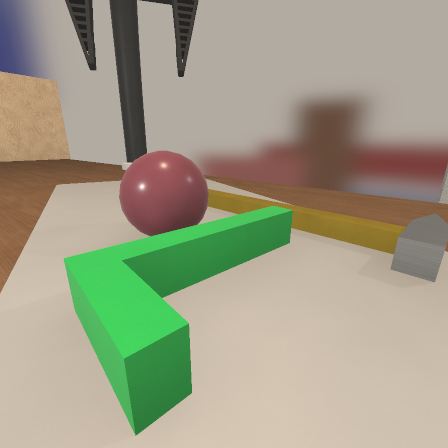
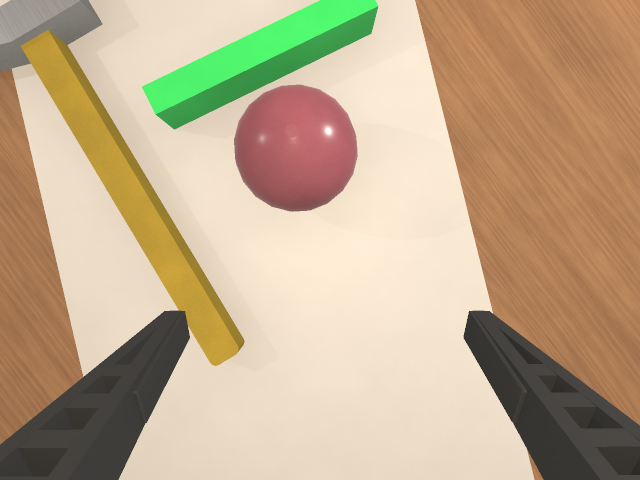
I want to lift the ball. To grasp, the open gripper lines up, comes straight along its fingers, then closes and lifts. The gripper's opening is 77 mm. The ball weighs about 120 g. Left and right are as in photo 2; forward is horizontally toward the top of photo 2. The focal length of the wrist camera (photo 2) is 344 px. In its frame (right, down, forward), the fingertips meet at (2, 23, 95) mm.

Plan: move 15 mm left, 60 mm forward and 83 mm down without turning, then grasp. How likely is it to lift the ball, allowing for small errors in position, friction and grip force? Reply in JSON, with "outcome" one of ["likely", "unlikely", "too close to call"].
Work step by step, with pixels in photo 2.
Open fingertips: (220, 171) and (368, 171)
Their height above the table: 61 mm
Way in: clear.
The fingers overlap it by 6 mm from their tips.
They meet a corner or a slope.
That's too steep for friction to hold.
Answer: {"outcome": "unlikely"}

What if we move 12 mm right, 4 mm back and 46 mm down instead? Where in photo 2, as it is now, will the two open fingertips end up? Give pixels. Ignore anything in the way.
(260, 309) and (447, 309)

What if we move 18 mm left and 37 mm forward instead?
(124, 190) and (401, 190)
